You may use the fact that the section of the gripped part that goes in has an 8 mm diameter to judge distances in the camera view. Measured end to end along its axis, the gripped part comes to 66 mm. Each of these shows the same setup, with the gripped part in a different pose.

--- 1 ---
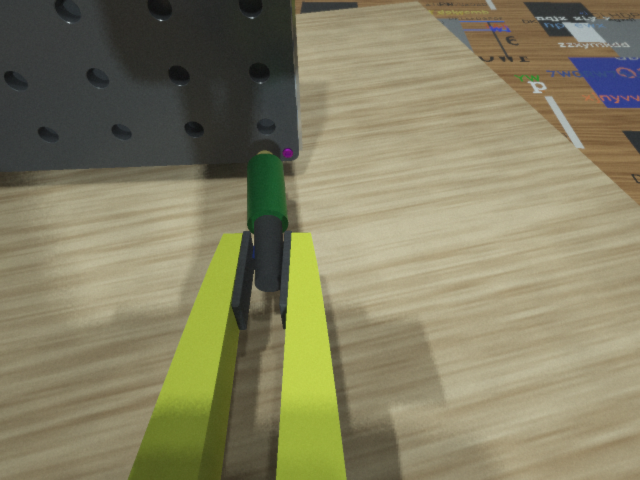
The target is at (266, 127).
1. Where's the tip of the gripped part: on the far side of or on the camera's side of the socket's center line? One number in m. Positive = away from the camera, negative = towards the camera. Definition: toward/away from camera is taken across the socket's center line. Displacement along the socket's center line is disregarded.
0.0017

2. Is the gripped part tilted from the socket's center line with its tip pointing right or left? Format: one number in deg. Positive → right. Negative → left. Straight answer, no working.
-4

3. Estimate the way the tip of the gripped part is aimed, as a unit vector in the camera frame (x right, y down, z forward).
[-0.12, -0.76, 0.64]

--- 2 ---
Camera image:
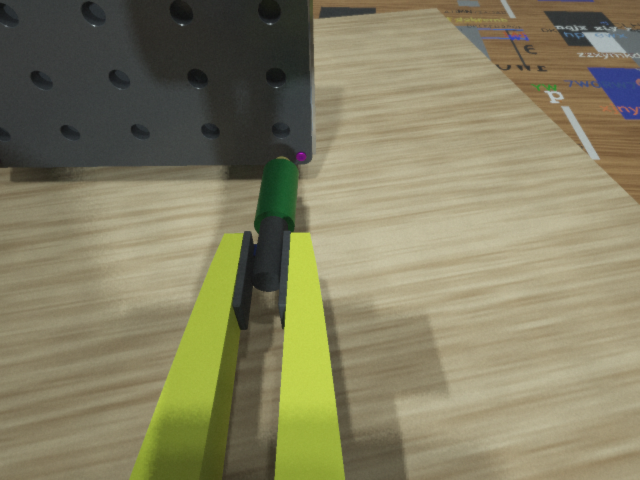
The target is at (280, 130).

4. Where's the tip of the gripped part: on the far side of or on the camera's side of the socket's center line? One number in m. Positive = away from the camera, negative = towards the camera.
0.0021

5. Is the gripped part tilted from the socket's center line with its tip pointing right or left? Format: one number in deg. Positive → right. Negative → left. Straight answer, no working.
1

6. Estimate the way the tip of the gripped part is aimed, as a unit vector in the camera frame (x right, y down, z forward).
[0.01, -0.72, 0.70]

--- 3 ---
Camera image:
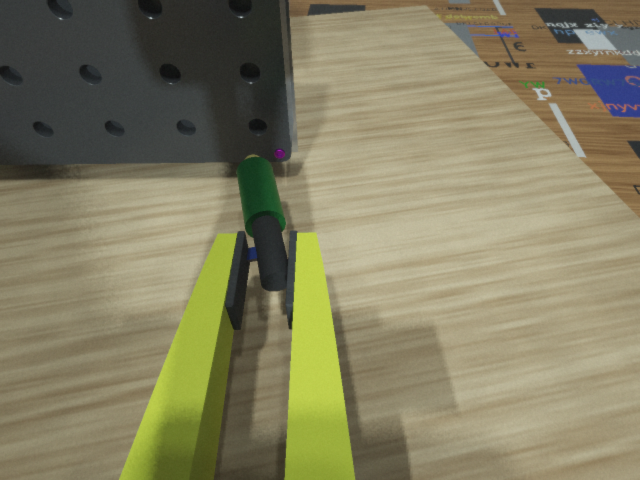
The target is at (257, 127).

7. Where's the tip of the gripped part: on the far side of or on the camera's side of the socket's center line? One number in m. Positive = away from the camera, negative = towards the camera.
0.0036

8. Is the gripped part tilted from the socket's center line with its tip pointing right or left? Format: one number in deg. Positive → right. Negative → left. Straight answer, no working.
-12

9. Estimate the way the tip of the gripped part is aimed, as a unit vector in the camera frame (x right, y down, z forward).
[-0.23, -0.72, 0.65]

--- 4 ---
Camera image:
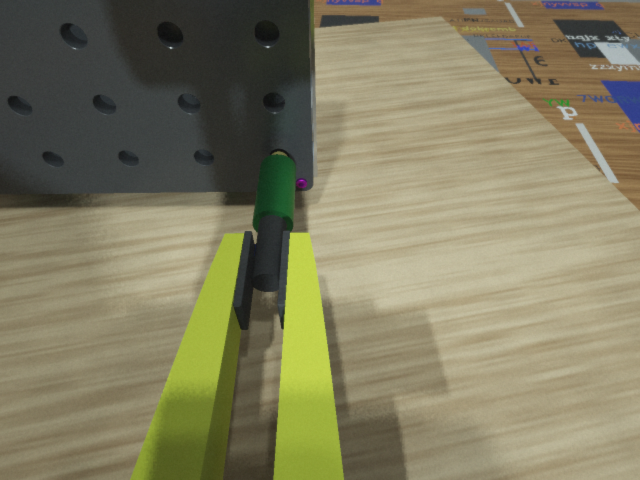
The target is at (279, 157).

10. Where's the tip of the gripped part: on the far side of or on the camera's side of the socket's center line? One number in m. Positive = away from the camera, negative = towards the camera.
0.0000

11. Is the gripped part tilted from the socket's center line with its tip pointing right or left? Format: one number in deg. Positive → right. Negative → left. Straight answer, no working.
0

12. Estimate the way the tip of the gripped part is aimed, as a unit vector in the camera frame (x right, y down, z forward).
[0.00, -0.75, 0.66]

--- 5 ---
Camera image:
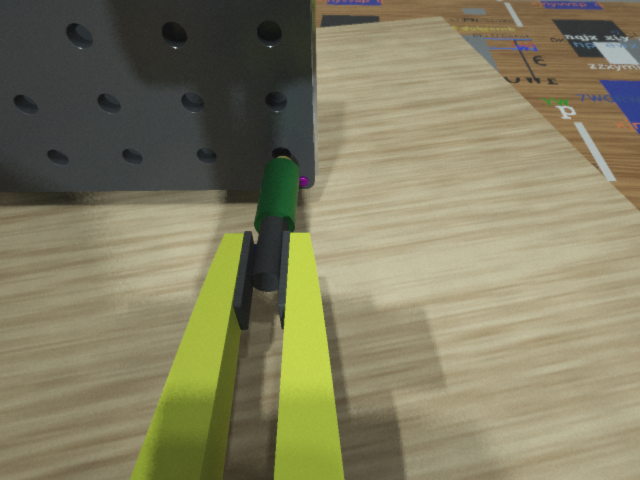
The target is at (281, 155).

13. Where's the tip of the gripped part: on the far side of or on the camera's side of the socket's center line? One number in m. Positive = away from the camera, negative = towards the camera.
0.0010

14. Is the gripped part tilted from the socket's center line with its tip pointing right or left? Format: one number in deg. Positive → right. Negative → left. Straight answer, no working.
2

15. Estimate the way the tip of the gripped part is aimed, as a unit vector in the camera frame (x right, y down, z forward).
[0.02, -0.72, 0.69]

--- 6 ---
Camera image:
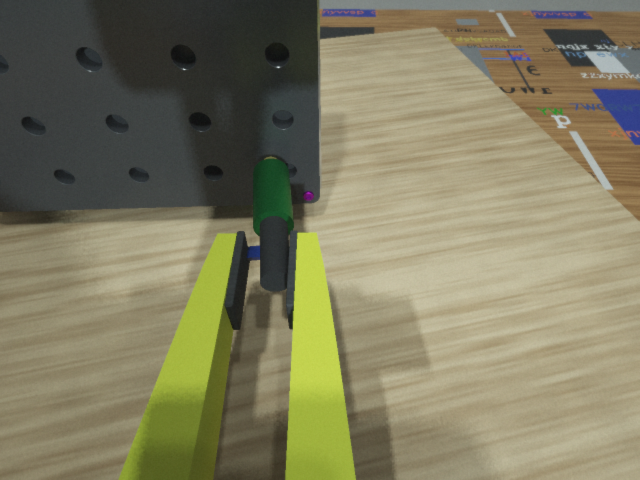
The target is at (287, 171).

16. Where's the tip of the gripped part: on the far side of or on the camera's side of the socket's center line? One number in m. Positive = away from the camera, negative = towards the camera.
-0.0037

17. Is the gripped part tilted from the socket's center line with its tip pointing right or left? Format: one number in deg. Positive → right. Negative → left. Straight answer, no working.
-4

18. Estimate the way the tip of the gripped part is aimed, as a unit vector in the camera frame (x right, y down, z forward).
[-0.11, -0.71, 0.69]

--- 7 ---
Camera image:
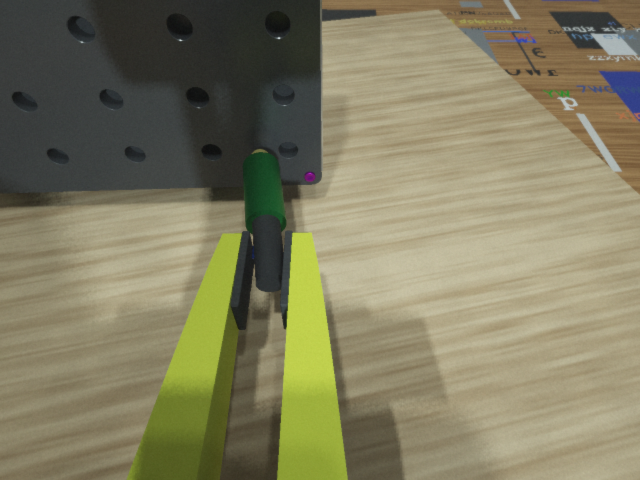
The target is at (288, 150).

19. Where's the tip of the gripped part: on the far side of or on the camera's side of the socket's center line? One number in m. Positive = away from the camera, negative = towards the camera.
0.0025

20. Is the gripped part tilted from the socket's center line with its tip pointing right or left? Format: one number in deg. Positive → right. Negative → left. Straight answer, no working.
-7

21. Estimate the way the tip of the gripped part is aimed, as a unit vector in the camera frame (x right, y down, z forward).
[-0.15, -0.76, 0.63]

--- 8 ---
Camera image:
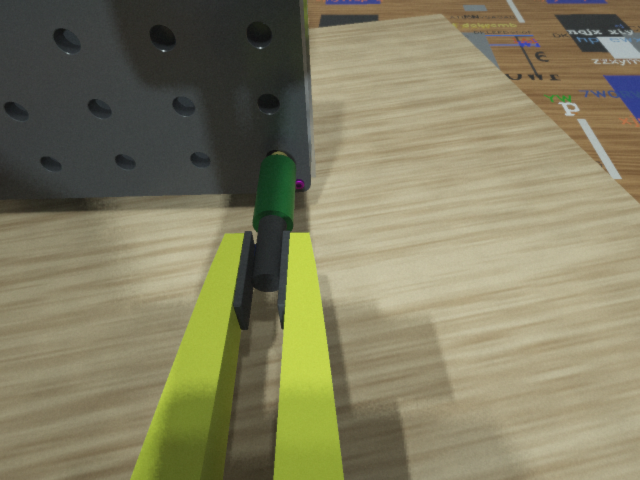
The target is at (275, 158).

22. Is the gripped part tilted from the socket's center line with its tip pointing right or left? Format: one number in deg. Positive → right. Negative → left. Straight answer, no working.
0

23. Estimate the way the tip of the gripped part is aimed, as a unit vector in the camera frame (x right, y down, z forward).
[0.00, -0.75, 0.66]
